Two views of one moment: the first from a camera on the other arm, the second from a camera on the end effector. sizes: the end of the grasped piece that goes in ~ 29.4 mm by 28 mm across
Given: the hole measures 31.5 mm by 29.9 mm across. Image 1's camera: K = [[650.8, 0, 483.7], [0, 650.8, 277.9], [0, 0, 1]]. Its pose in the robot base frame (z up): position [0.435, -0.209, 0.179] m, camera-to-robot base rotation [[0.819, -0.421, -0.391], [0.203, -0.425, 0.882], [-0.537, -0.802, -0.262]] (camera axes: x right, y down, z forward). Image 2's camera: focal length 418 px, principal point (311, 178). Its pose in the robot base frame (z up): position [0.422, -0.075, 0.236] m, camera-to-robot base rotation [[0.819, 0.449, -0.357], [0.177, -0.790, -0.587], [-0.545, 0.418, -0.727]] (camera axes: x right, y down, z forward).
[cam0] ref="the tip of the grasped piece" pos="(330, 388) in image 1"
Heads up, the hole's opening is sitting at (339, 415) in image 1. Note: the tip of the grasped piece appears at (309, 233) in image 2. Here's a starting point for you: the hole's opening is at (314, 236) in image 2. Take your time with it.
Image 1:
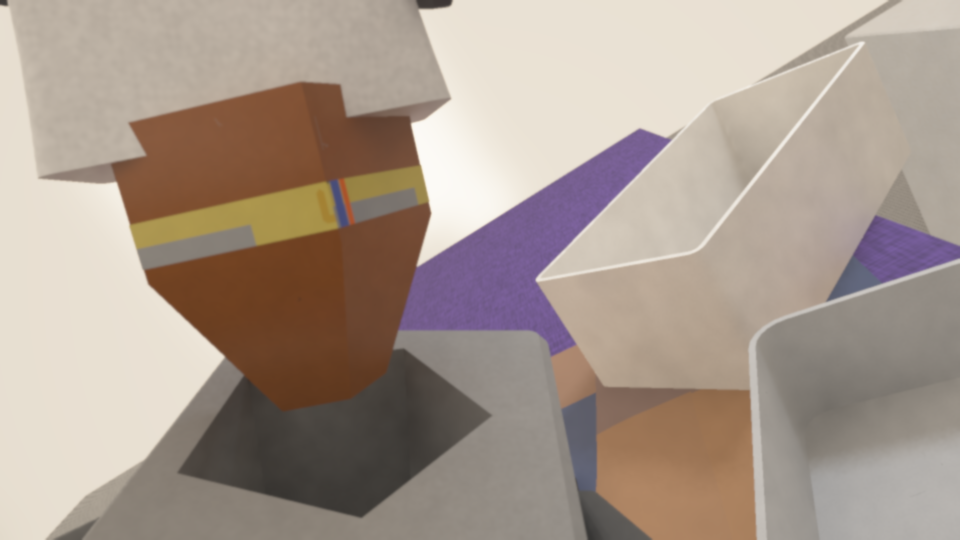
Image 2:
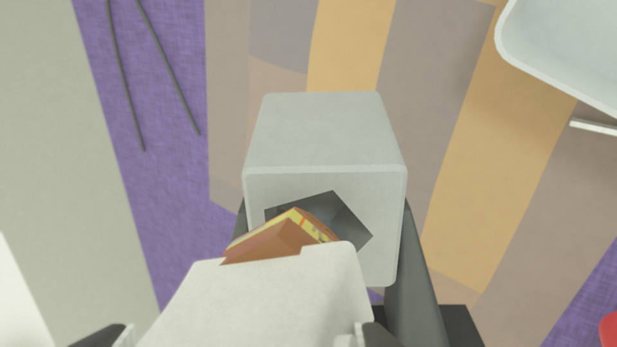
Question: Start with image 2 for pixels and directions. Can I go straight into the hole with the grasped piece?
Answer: No. Swing the grasped piece's back end 13° right and 11° away from the camera, pivoting on its tip. Turn it 16° clockwise, as seen from its back end. Shift the grasped piece 2 mm right and 3 mm away from the camera. Then slide it straight in.
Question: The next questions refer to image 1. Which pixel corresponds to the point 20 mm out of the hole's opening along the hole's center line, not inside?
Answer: (323, 239)
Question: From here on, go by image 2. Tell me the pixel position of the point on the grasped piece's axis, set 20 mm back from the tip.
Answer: (289, 274)
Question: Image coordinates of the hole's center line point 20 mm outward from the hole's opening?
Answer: (314, 290)
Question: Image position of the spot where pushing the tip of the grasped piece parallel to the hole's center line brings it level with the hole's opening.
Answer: (309, 229)
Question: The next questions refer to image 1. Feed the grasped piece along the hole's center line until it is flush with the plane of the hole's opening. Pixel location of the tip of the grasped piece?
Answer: (332, 402)
